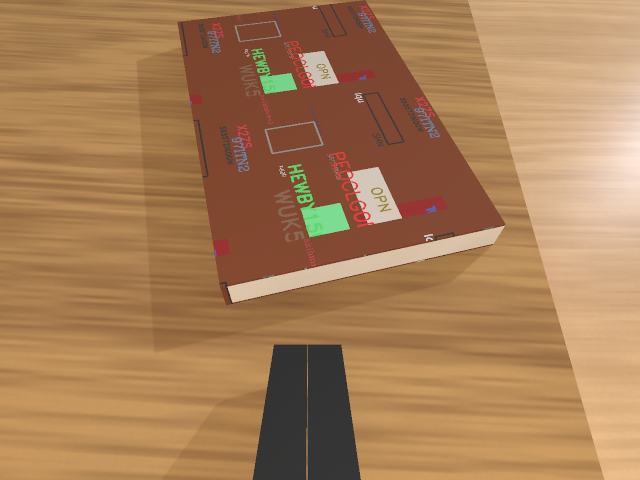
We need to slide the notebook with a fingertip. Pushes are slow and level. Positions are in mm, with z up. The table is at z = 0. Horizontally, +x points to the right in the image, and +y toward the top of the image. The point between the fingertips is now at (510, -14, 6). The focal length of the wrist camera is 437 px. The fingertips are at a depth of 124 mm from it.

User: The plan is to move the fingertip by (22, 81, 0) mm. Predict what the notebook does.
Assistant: It slides, and turns counterclockwise by about 10° (seen from above).
